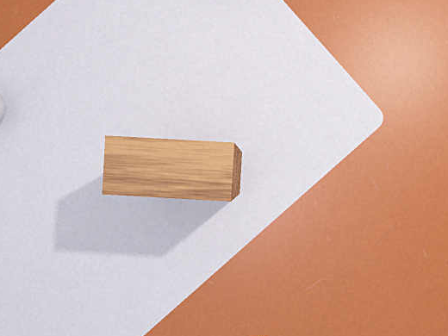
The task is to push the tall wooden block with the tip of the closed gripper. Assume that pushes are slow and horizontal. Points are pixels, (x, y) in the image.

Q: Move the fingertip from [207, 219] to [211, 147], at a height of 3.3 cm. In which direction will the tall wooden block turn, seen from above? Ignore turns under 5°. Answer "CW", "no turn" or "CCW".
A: CCW
